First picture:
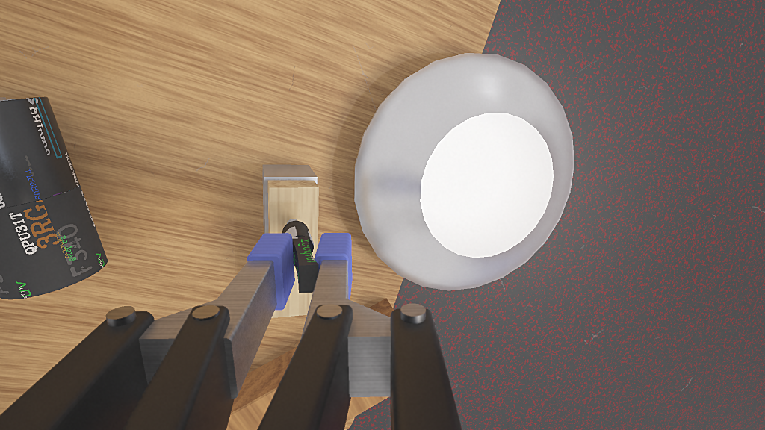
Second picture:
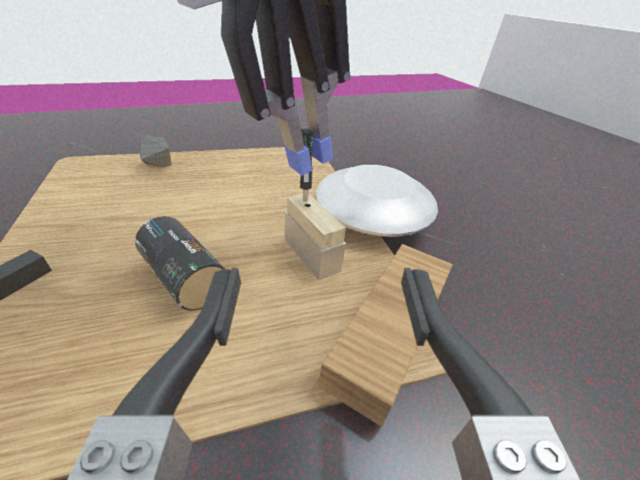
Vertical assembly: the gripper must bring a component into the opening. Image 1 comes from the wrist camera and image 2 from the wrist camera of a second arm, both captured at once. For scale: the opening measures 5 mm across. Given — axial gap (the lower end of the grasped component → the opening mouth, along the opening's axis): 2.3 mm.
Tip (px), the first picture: [293, 224]
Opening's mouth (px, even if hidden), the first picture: [292, 231]
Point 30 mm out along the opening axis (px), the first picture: [302, 263]
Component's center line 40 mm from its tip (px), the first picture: [305, 266]
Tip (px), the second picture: [305, 200]
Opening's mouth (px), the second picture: [307, 205]
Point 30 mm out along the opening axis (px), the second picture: [310, 165]
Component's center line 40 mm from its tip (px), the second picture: [307, 144]
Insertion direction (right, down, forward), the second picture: [-0.07, 0.77, 0.64]
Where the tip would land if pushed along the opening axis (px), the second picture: [305, 203]
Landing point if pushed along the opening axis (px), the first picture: [292, 222]
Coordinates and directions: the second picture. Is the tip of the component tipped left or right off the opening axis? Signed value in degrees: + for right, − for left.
1
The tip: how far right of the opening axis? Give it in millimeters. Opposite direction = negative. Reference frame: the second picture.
-2
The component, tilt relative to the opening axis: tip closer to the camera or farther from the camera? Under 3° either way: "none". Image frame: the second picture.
none
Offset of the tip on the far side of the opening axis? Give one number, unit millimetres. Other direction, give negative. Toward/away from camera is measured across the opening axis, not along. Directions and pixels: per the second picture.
3
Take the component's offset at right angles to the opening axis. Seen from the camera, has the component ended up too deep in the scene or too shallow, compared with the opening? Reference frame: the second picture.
Too deep
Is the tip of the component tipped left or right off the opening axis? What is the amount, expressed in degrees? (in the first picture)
0°
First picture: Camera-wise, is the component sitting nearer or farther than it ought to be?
nearer
